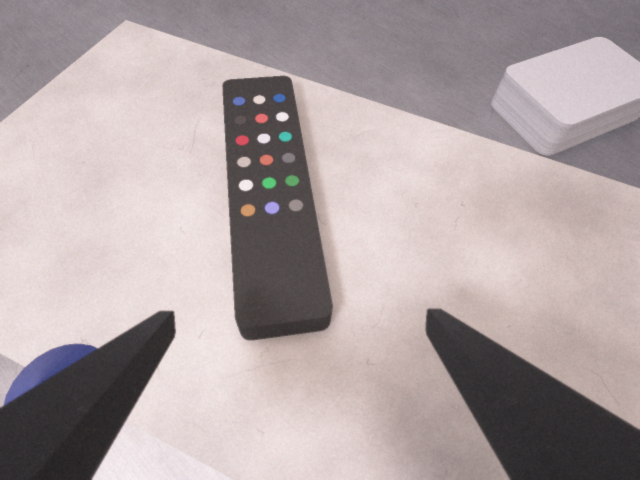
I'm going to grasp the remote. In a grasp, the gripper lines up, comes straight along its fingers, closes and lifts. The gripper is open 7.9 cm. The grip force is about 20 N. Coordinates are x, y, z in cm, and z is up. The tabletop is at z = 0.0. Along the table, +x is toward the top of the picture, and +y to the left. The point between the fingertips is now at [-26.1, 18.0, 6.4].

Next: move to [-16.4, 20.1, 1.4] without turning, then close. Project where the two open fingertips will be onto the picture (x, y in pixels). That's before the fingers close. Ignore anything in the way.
[191, 180] and [341, 180]

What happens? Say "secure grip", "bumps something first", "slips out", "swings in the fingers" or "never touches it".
secure grip

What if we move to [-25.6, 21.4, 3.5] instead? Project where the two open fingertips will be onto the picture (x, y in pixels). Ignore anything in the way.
[105, 336] and [317, 333]

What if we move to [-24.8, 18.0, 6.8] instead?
[179, 277] and [423, 276]

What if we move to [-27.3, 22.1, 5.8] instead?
[38, 363] and [298, 360]

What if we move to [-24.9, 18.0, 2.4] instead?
[205, 329] and [398, 327]
